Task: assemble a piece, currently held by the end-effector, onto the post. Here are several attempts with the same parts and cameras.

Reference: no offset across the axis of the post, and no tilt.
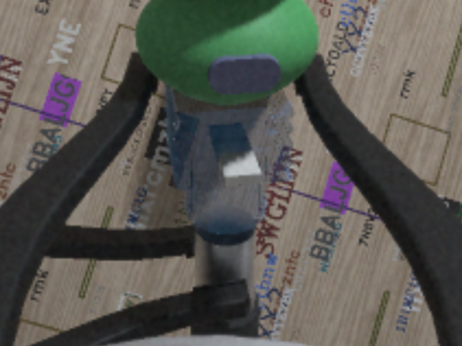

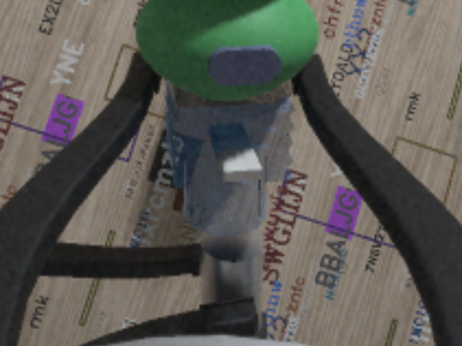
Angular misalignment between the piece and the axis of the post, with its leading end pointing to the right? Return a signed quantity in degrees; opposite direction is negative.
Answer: 0.0

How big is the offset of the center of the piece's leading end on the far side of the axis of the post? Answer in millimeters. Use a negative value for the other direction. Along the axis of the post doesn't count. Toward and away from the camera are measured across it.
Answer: 1.4
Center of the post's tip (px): (232, 240)
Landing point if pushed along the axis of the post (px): (224, 237)

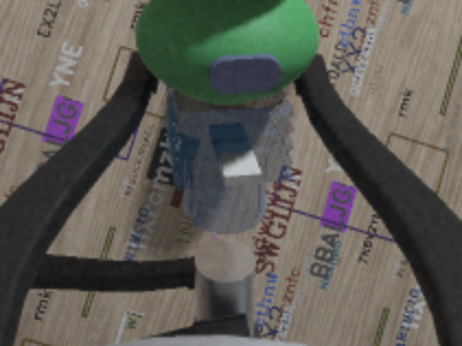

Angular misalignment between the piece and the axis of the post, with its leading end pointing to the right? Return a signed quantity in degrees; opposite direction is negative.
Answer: -0.3

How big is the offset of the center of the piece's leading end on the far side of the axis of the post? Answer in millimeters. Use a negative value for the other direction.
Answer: 0.0
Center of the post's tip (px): (225, 259)
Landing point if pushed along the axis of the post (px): (225, 259)

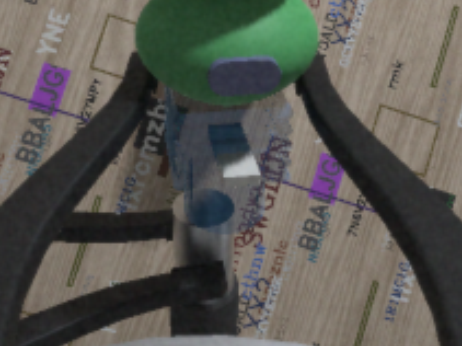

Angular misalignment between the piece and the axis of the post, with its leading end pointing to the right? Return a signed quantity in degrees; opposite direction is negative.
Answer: -0.4

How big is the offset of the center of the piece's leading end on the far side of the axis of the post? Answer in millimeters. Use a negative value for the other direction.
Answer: -1.7
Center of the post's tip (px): (203, 206)
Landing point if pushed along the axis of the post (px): (223, 210)
